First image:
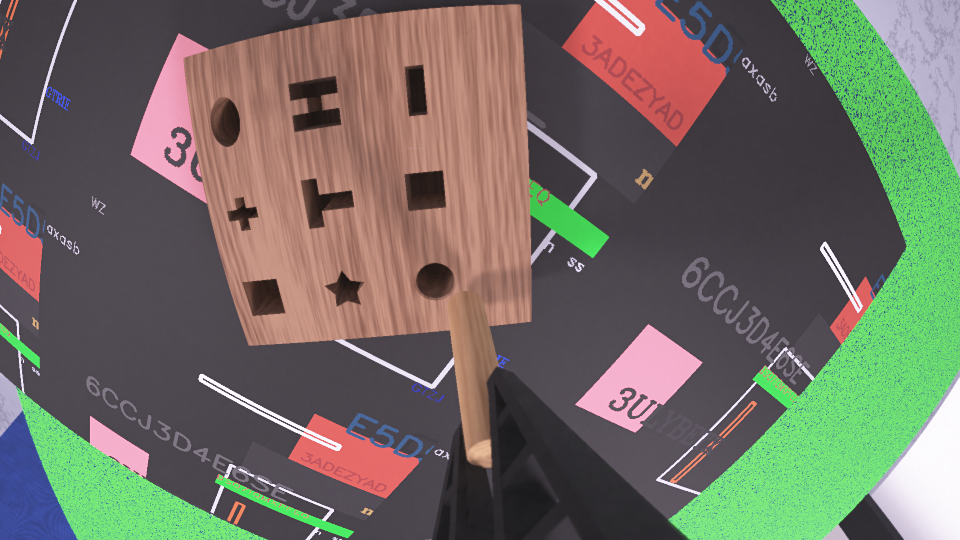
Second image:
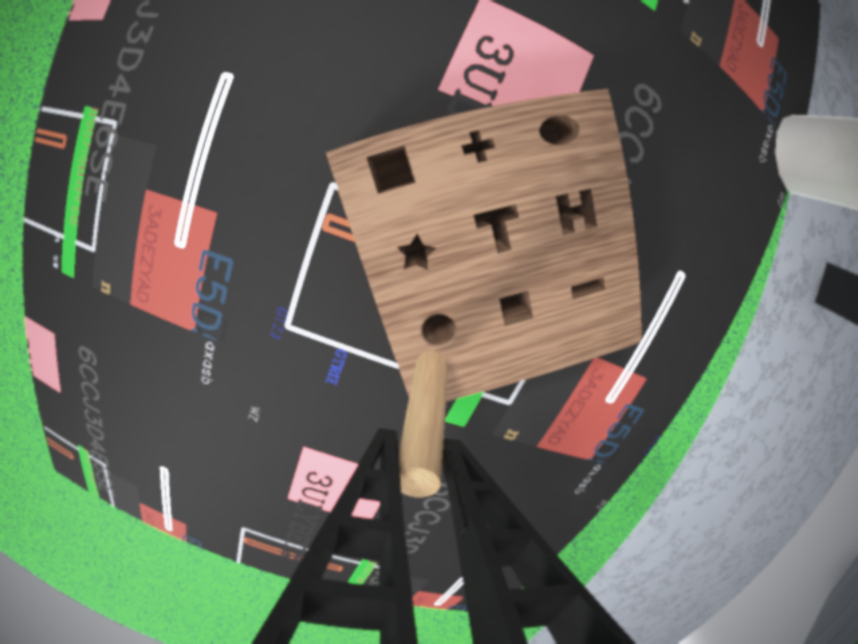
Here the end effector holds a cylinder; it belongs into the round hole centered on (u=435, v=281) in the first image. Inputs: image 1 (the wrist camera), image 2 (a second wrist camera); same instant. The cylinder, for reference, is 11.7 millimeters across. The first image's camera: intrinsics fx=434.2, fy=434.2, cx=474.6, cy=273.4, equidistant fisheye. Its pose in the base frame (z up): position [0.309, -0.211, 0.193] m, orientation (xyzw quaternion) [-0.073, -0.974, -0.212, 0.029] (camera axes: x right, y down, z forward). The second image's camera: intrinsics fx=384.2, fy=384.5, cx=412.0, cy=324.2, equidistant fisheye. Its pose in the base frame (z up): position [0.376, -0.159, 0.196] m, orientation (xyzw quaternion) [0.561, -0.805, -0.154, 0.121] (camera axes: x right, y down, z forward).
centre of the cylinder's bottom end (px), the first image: [465, 305]
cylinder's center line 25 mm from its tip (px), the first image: [475, 360]
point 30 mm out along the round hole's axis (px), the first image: [436, 329]
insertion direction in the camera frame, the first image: [-0.09, -0.41, 0.91]
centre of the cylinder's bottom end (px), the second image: [431, 364]
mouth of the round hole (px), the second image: [438, 330]
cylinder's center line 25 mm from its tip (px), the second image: [426, 407]
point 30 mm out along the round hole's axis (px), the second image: [447, 369]
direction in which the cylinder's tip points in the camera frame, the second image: [0.11, -0.44, 0.89]
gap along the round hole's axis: 8.1 mm
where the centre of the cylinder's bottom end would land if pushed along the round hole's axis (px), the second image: [430, 354]
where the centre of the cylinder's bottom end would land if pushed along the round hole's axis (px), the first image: [463, 294]
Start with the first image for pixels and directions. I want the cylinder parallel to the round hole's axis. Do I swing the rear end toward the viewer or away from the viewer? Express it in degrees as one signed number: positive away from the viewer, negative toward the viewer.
-8
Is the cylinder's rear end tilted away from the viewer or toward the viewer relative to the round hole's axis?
away
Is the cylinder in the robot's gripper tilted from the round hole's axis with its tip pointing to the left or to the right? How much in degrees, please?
left, 2 deg
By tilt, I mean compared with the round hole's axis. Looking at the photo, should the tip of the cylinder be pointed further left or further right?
It should be pointed further right.
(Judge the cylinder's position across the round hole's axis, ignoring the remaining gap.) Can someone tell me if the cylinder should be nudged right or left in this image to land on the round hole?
It should be nudged left.
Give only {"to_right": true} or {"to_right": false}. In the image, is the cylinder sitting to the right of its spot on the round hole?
{"to_right": true}
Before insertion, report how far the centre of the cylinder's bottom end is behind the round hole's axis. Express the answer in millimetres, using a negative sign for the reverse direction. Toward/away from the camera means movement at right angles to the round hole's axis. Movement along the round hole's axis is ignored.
5.6
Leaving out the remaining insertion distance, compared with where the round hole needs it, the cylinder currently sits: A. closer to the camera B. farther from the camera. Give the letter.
B
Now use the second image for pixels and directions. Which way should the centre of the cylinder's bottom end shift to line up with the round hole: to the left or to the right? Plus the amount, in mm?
right, 4.8 mm
